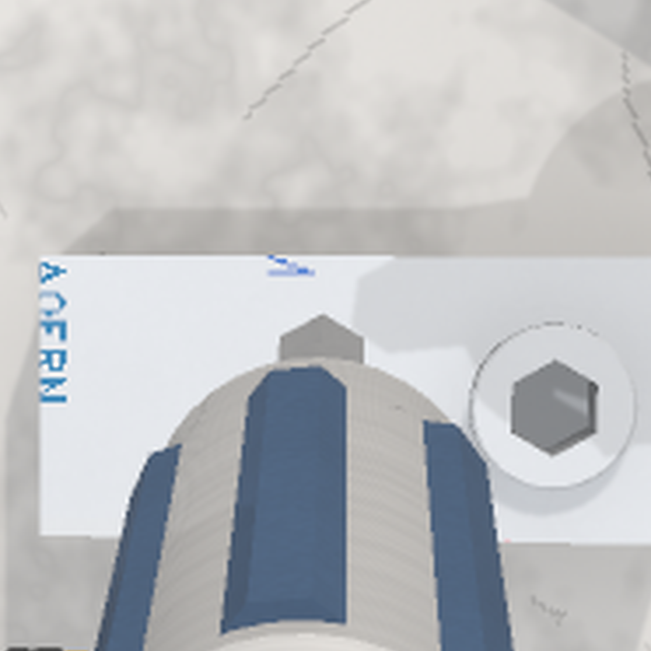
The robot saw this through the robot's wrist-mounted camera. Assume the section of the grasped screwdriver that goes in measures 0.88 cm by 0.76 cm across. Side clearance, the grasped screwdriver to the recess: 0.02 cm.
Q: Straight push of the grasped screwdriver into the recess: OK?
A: No. Tilt the grasped screwdriver's tail end 14 degrees toward the top of the picture, pivoting on its tip. Move the grasped screwdriver 22 mm right and 5 mm toward the bottom of the picture. Then slide it straight in.
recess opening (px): x=554, y=408
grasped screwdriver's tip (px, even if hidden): x=321, y=359
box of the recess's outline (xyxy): [511, 362, 597, 454]
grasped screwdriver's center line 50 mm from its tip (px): x=314, y=546
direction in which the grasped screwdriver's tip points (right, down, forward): [0.09, -0.38, 0.92]
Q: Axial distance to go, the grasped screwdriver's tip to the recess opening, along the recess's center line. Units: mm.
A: Can't tell exactly when looking along the axis: about 1 to 28 mm. A side view would settle it.
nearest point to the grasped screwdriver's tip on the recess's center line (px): x=563, y=415
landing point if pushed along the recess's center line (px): x=323, y=354
